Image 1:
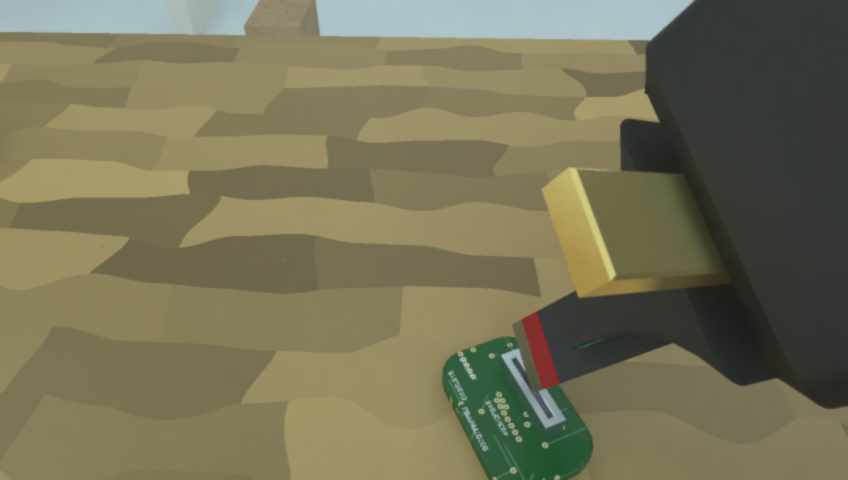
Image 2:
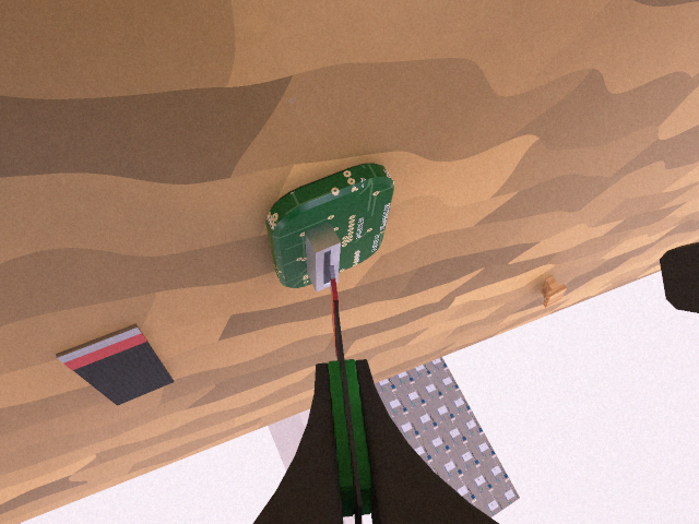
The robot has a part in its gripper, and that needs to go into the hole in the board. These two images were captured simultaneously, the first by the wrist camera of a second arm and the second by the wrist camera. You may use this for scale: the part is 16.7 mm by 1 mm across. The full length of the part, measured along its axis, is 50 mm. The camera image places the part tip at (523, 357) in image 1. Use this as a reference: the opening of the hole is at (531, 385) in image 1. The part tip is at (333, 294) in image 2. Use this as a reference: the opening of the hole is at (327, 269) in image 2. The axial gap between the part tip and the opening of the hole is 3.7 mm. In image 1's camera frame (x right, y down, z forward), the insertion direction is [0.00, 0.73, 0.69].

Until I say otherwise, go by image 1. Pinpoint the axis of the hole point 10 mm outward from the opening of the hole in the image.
(537, 361)

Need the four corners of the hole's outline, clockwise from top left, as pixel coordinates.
(511, 358), (516, 356), (554, 415), (548, 417)

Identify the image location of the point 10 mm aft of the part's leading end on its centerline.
(549, 346)

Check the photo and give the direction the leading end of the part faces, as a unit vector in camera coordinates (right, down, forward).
[-0.45, 0.43, 0.78]

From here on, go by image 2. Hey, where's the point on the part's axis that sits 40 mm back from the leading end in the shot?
(353, 468)

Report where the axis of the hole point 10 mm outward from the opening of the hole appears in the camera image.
(348, 310)

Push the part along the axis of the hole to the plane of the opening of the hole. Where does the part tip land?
(325, 280)

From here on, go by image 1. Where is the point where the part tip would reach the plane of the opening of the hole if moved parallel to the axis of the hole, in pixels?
(521, 366)

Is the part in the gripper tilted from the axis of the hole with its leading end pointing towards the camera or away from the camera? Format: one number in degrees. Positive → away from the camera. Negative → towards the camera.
8

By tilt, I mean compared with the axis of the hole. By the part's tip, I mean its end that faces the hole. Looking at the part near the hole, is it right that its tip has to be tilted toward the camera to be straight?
Yes

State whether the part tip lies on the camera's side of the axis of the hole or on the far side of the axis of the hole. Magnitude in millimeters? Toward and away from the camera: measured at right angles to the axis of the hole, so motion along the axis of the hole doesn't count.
Far side, 4.5 mm

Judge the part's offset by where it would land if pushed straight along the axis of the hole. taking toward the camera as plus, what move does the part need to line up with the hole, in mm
+4.5 mm

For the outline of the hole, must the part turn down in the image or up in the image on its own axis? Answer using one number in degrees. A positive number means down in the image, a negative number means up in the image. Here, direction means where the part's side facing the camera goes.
4
